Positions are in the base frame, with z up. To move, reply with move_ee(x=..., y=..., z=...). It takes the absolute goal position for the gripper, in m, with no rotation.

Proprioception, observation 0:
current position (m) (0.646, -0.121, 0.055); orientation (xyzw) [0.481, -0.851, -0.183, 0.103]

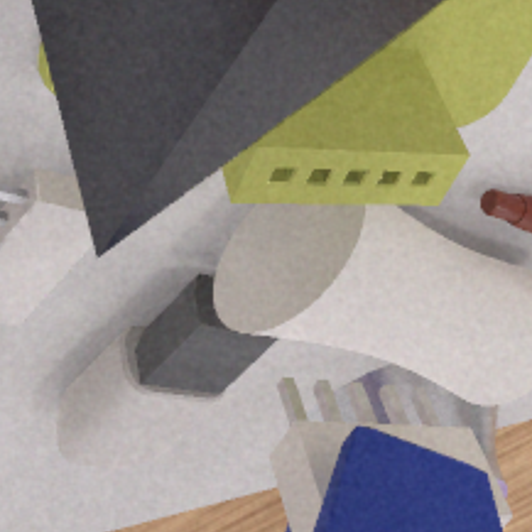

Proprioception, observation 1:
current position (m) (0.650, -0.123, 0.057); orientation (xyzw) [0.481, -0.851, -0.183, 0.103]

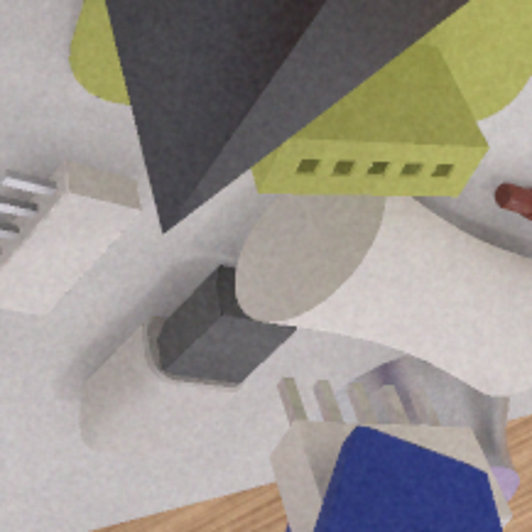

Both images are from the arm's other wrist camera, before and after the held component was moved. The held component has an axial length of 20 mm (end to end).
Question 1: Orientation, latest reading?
[0.481, -0.851, -0.183, 0.103]
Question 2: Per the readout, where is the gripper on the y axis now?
-0.123
